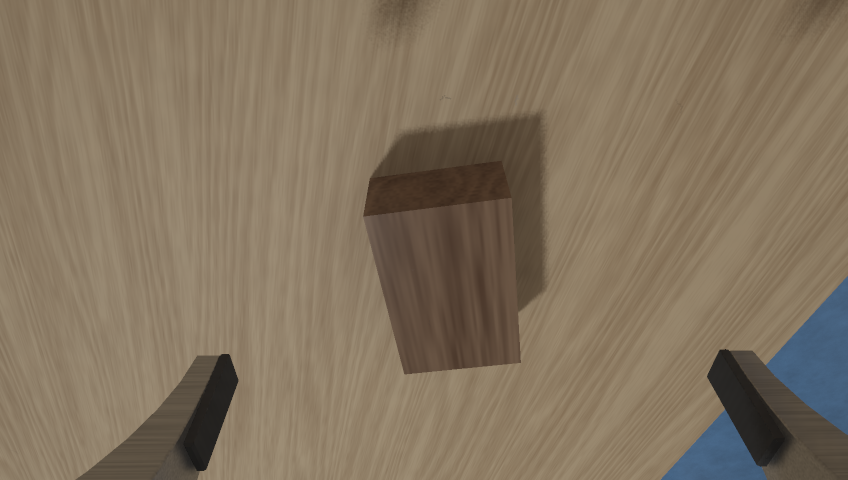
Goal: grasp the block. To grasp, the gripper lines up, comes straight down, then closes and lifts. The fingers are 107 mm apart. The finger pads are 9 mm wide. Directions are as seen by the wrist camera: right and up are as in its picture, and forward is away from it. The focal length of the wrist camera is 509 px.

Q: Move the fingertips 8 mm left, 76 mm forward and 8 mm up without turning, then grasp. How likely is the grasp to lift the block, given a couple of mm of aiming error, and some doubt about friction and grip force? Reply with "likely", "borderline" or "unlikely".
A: likely
